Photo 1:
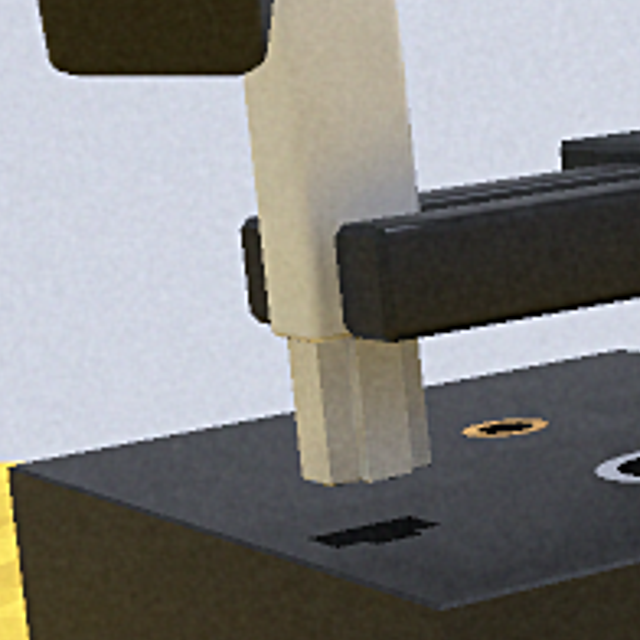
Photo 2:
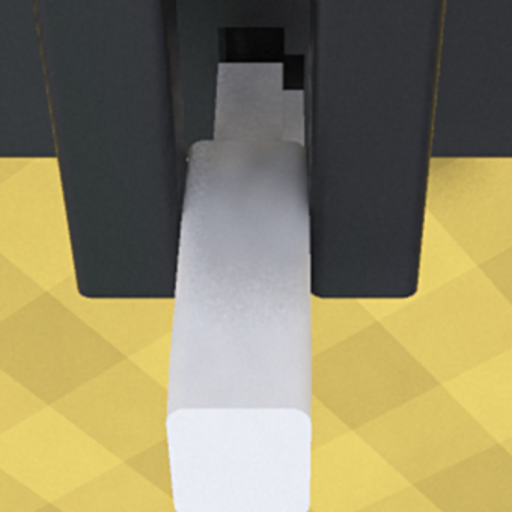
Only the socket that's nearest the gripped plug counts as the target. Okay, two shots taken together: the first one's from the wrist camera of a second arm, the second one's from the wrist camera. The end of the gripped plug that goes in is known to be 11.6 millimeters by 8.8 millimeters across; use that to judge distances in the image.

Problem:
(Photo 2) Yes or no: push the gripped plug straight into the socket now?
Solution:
Yes. It's lined up and straight, so slide it straight in.
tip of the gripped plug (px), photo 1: (367, 472)
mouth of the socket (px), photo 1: (373, 531)
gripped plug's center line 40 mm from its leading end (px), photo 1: (325, 86)
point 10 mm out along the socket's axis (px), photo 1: (363, 437)
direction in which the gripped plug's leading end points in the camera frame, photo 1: [0.10, 0.99, 0.12]
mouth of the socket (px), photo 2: (252, 76)
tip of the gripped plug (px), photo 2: (251, 109)
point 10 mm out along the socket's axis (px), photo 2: (250, 129)
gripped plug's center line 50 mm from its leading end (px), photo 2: (240, 462)
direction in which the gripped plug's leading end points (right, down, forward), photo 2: [0.00, -0.73, 0.69]
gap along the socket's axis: 6 mm
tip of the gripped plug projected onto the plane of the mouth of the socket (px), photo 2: (252, 77)
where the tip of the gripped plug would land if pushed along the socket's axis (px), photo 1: (373, 531)
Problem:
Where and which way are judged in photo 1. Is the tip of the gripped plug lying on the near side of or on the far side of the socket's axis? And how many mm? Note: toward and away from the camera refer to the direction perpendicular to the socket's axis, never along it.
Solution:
0 mm
